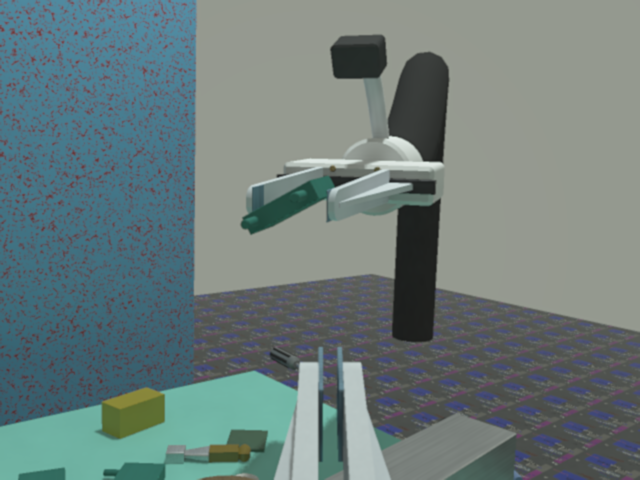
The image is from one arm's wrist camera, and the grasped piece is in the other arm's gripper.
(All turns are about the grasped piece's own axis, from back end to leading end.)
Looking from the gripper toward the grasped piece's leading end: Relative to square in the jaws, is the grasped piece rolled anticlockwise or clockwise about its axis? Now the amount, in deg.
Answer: Clockwise, 29.0 degrees
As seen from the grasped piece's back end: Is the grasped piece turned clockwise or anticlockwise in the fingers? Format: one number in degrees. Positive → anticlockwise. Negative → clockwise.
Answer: -29.0
